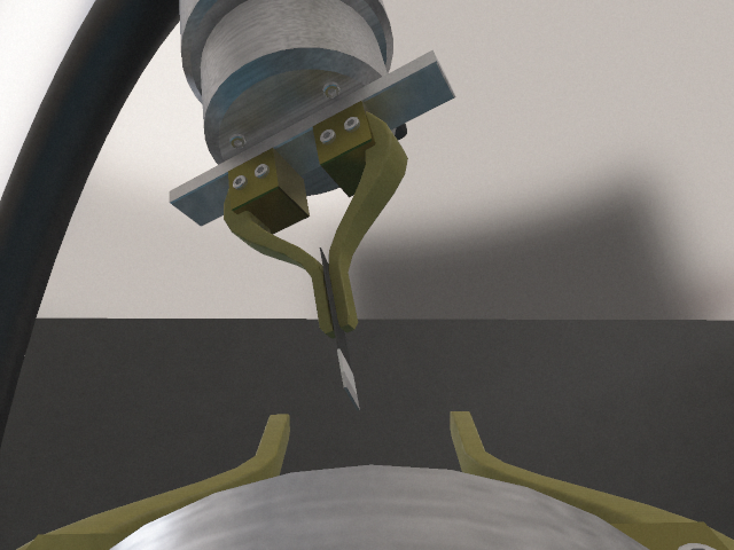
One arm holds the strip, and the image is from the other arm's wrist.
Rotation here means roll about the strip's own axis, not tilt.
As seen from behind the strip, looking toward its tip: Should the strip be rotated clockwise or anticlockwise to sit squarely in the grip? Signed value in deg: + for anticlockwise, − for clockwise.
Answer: -16.3
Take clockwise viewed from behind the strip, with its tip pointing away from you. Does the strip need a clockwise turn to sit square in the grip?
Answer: yes
